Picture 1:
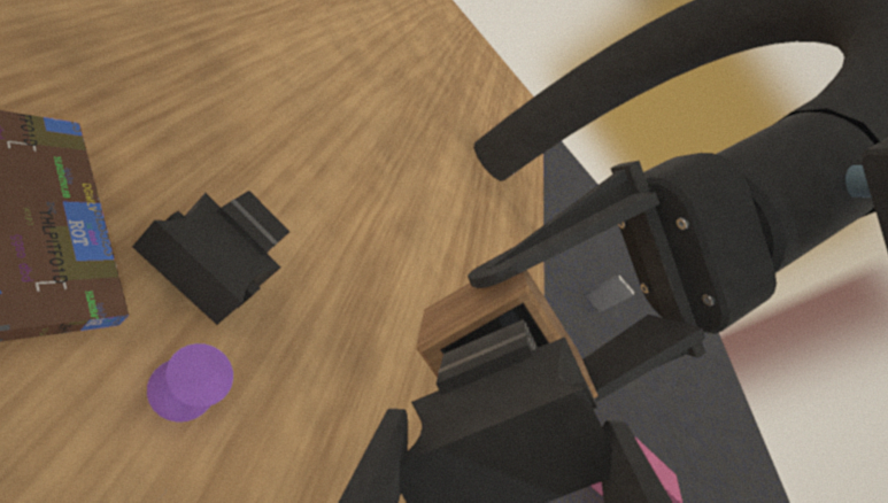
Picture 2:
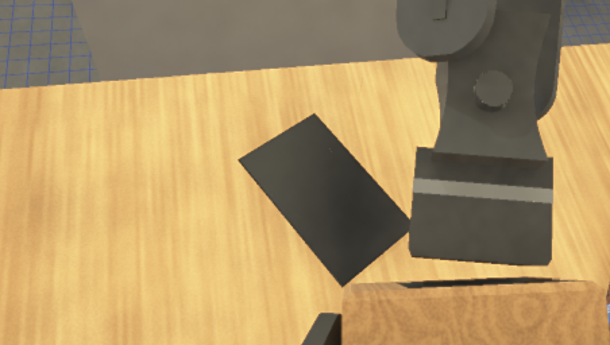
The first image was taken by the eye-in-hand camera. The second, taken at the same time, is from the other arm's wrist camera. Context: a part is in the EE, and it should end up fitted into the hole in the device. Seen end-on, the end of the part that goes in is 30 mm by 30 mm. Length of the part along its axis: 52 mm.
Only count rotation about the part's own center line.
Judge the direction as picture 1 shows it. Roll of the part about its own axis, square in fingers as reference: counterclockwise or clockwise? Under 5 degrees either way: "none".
counterclockwise

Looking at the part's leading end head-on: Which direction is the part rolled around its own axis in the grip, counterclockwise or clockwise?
clockwise

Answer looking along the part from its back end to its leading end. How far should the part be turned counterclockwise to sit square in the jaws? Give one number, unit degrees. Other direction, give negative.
-27

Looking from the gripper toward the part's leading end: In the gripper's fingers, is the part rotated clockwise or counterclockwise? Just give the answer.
counterclockwise
